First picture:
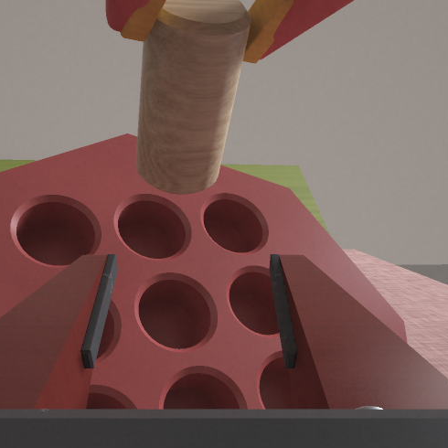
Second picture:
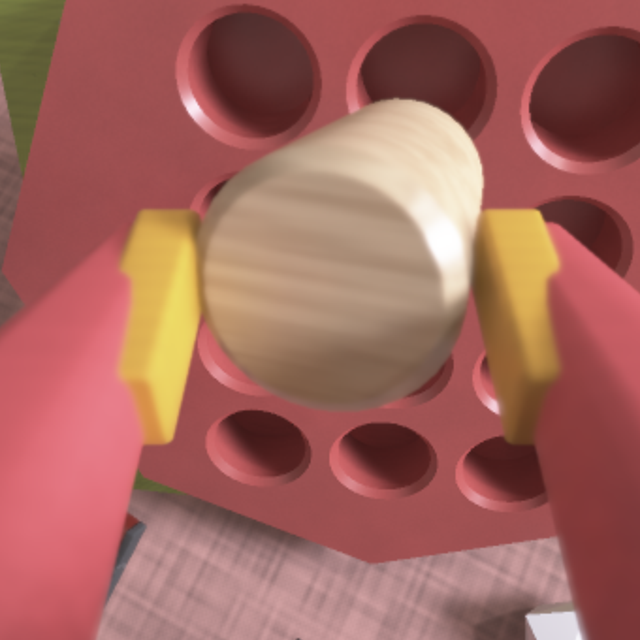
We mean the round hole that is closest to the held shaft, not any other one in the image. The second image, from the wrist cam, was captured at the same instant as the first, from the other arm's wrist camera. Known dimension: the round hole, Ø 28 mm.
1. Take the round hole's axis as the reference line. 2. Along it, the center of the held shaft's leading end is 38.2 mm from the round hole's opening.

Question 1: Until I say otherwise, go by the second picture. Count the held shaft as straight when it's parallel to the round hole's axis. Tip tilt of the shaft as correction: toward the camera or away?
As correction, the tip should be tilted 13° toward the camera.

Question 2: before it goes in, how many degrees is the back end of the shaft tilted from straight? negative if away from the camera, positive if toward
+13°

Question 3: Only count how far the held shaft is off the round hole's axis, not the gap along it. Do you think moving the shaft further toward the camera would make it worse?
No

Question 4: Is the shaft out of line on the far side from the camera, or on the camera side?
On the far side from the camera, 3 mm.

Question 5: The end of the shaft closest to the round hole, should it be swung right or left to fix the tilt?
It should be swung left.

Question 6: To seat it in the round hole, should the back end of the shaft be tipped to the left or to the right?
right

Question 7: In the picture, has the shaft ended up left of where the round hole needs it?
Yes
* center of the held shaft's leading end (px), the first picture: [176, 171]
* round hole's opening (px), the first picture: [153, 225]
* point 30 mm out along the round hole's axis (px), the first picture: [176, 178]
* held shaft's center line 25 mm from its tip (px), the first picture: [186, 104]
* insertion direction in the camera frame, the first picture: [-0.35, 0.51, 0.78]
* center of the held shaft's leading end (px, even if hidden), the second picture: [399, 181]
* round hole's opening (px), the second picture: [420, 92]
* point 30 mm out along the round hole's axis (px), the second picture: [422, 144]
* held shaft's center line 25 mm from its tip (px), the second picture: [373, 217]
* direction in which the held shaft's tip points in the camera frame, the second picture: [0.22, -0.28, 0.93]
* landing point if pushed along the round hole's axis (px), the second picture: [402, 107]
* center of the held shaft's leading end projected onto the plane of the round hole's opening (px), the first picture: [147, 233]
